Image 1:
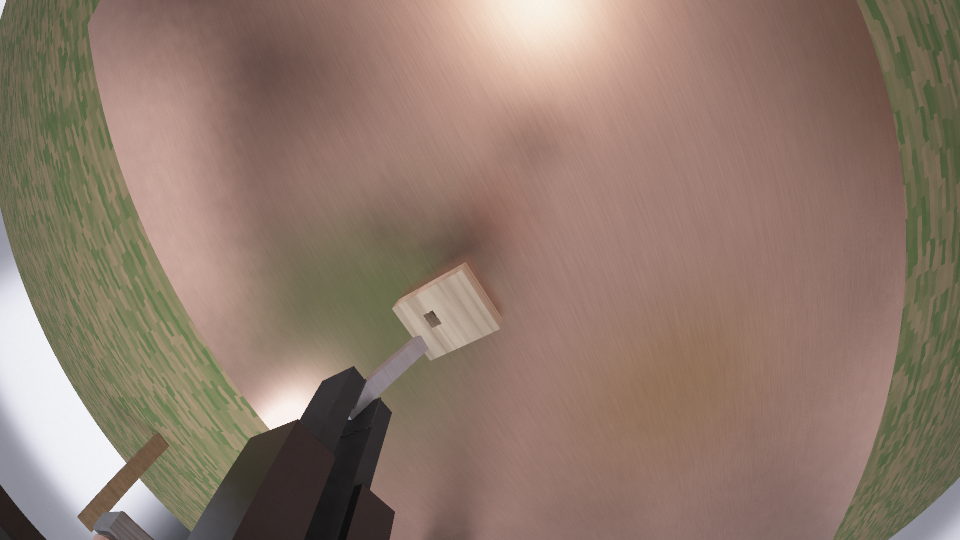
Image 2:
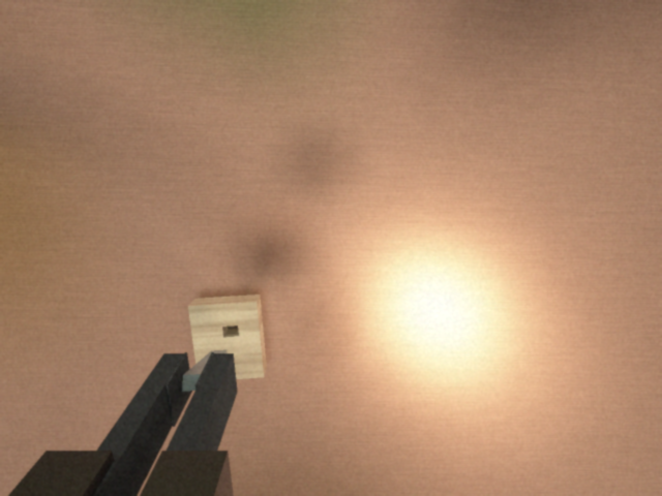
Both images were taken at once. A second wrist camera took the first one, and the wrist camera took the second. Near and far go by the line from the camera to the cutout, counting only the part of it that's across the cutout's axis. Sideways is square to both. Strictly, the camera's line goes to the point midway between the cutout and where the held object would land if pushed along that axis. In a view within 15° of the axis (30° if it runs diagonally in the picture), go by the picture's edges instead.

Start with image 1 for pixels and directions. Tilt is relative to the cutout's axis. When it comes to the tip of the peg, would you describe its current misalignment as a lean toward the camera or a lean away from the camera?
Toward

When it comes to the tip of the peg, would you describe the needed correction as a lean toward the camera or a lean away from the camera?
Away

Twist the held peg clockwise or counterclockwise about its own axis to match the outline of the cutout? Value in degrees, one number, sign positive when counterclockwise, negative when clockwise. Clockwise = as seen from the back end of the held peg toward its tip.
3

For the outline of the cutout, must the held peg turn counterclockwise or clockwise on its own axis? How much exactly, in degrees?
Counterclockwise, 3°

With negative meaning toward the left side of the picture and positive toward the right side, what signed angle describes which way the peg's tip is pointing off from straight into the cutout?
+15°

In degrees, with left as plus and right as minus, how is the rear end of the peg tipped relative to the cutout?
+15°

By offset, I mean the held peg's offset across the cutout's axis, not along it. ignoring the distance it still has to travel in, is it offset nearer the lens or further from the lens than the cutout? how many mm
nearer the lens, 1 mm

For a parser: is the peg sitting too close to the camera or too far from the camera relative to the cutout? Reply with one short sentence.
It is too close to the camera.
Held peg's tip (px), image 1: (421, 342)
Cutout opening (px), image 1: (432, 319)
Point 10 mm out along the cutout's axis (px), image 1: (427, 328)
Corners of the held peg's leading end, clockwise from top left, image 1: (413, 337), (420, 335), (428, 348), (421, 350)
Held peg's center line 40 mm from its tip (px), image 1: (370, 388)
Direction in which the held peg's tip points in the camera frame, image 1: [0.47, -0.38, 0.80]
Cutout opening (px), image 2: (230, 331)
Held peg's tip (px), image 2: (219, 355)
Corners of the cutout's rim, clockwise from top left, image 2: (222, 326), (237, 325), (238, 336), (223, 337)
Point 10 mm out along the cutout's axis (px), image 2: (226, 339)
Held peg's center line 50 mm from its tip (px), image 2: (198, 377)
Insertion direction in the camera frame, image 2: [-0.04, -0.19, 0.98]
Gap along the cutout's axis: 26 mm
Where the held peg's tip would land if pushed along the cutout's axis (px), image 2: (230, 333)
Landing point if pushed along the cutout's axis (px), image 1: (433, 319)

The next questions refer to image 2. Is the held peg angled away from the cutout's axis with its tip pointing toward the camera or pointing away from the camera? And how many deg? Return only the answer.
Away, 20°

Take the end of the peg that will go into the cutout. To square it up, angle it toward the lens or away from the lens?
Toward the lens

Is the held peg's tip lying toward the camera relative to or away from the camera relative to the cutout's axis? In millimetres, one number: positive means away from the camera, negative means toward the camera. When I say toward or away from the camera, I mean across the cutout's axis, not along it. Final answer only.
1
